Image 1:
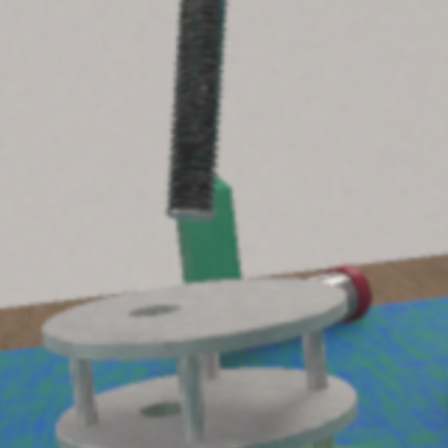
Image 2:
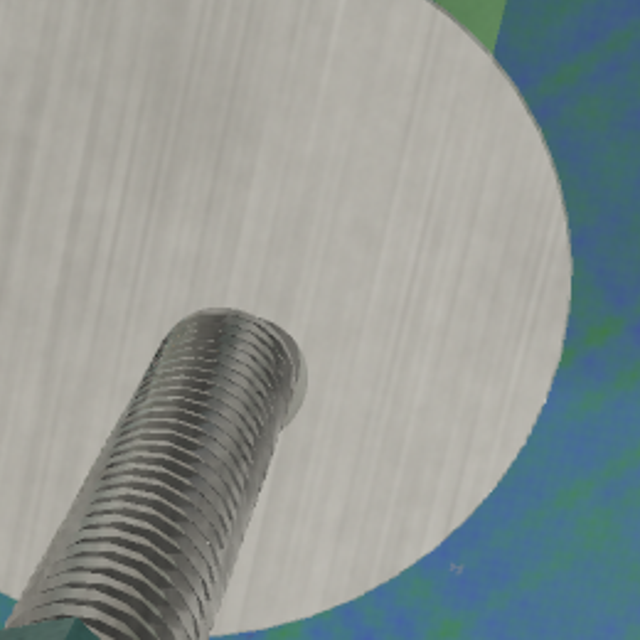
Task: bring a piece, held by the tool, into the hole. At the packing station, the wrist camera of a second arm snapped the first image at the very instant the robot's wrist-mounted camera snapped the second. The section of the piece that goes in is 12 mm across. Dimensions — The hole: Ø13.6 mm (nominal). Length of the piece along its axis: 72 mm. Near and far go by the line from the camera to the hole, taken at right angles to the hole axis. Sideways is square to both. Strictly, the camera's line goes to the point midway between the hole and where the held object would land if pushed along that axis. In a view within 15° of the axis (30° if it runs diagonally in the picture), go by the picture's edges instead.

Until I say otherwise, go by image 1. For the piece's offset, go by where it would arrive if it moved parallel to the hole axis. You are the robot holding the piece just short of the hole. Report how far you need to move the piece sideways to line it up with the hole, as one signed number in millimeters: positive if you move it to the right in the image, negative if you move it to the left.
-11.1 mm
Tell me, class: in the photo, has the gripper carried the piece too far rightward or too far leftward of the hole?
It has carried it too far rightward.
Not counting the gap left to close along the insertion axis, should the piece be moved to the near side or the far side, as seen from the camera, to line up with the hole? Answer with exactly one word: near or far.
far
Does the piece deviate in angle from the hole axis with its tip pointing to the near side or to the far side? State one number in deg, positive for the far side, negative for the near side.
-15.8
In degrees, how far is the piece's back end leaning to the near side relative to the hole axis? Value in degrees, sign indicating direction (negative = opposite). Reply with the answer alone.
-15.8
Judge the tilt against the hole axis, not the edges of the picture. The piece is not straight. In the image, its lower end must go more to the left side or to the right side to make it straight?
right
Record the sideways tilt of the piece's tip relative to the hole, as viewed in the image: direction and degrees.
Left, 10.4°
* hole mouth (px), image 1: (153, 310)
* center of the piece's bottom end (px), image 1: (190, 217)
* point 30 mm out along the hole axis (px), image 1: (138, 185)
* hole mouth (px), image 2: (237, 381)
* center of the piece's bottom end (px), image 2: (226, 370)
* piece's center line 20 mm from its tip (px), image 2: (182, 469)
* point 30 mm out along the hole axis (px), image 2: (300, 527)
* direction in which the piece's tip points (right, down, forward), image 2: [0.32, -0.22, 0.92]
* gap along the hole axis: 21.3 mm
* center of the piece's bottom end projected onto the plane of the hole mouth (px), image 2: (189, 282)
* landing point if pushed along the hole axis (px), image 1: (200, 306)
